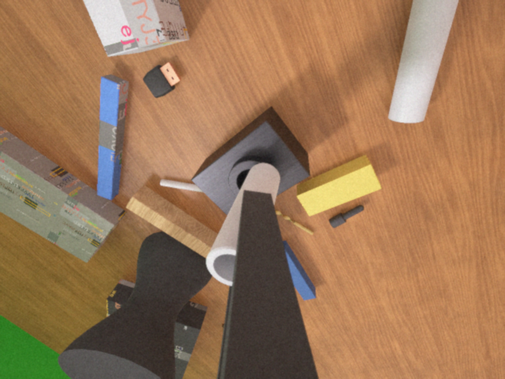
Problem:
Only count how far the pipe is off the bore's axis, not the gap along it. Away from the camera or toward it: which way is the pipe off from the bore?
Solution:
toward

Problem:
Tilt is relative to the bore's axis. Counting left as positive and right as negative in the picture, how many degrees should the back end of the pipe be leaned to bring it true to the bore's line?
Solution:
-4°

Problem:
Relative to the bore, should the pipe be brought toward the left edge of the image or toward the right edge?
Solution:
It should be brought toward the left edge.

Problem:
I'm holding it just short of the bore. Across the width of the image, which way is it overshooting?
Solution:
To the right.

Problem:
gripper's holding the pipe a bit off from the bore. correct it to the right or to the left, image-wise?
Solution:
to the left

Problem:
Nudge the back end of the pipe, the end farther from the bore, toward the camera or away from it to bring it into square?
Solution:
Away from it

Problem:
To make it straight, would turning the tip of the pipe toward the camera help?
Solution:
Yes
